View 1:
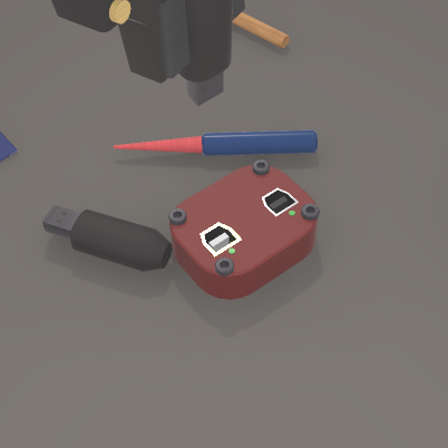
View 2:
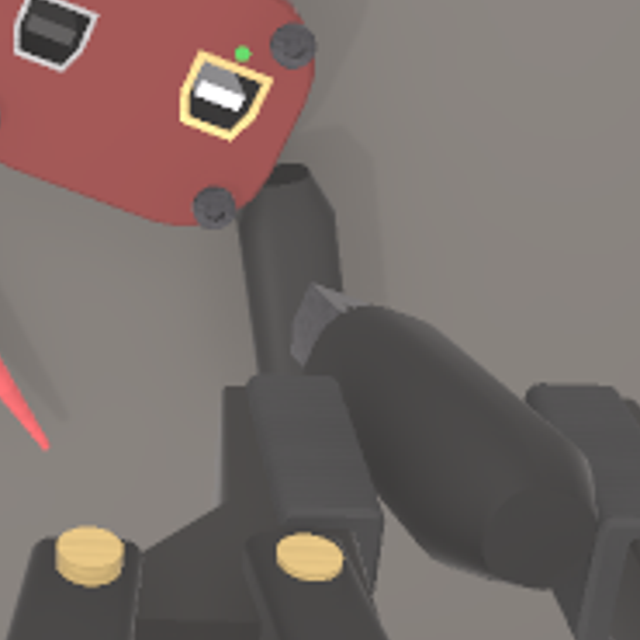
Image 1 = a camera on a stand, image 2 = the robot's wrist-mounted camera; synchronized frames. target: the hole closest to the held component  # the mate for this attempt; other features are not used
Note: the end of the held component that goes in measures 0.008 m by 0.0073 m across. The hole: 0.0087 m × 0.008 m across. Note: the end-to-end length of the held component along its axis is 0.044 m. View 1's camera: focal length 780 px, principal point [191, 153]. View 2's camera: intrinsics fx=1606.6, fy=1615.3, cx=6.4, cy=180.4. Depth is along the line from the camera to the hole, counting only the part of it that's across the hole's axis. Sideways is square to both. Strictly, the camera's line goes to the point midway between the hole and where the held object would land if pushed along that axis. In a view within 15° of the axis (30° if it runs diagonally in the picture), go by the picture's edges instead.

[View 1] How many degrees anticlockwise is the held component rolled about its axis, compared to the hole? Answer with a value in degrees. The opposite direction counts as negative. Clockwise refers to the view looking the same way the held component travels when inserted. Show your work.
Across its tip, its midline runs from [189, 97] to [215, 83]
Matched to the hole, that would run from [190, 97] to [214, 82]
So it's rolled about 1° clockwise
Answer: -1
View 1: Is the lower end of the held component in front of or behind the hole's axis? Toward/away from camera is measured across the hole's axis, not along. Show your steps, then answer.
View 1: tip at [202, 90], hole at [218, 237]
View 2: tip at [330, 328], hole at [220, 98]
Let g be the gap along the axis, d the offset away from view 1's camera, and s the offset to the right in view 1
s ≈ -2.4 mm
In view 1 it looks 38.1 mm out along the axis: 0.61 g + 0.79 d + 0.01 s = 38.1
In view 2 it looks 2.3 mm across the axis (right is positive): -0.98 d - 0.21 s = 2.3
Solving: g = 64.9 mm, d = -1.8 mm
Answer: In front
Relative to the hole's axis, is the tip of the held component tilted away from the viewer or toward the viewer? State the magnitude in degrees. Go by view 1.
11° away
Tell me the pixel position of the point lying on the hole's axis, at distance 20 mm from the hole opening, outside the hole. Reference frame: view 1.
[216, 197]
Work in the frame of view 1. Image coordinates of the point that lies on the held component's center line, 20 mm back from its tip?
[201, 39]
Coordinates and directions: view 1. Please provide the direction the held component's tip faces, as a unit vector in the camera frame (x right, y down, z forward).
[0.03, 0.54, 0.84]
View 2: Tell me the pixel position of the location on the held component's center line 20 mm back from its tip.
[409, 407]
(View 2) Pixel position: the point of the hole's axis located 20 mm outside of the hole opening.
[240, 151]
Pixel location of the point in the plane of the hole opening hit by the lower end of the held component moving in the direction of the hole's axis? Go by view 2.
[241, 104]
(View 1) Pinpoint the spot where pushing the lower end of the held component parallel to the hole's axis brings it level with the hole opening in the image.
[211, 243]
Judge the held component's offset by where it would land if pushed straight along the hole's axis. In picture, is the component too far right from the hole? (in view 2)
Yes
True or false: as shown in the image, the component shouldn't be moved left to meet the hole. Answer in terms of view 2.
False
